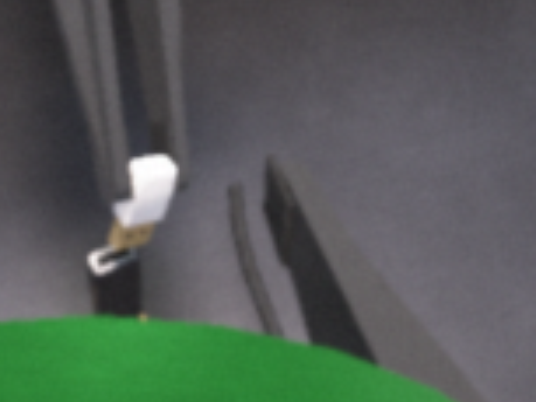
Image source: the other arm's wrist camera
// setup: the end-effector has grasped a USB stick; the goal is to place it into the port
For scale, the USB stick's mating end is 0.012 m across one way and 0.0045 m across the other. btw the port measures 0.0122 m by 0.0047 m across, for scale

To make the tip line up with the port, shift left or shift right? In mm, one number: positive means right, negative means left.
-5

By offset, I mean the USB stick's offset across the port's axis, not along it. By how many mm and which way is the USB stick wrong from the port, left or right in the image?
5 mm right

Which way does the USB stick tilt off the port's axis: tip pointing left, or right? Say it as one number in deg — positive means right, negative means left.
-16

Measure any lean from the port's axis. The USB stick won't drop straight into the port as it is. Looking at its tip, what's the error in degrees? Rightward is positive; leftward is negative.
-16°

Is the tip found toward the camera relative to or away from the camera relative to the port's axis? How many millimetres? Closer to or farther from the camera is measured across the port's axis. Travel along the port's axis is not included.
4 mm toward

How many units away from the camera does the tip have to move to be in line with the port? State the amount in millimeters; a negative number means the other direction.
4

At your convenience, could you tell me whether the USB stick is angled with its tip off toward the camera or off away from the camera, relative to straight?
Toward

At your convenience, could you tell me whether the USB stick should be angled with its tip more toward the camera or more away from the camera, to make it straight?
Away

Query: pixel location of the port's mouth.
[113, 256]

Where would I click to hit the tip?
[128, 242]

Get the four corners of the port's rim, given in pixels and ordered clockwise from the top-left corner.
[92, 258], [126, 243], [133, 254], [99, 269]

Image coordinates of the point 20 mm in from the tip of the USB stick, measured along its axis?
[144, 194]

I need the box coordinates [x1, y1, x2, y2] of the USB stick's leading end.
[108, 233, 147, 250]

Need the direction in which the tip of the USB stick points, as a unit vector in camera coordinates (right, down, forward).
[-0.25, 0.74, 0.62]

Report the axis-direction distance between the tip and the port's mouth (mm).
14

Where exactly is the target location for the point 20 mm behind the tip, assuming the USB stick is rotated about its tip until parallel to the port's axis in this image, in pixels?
[126, 206]
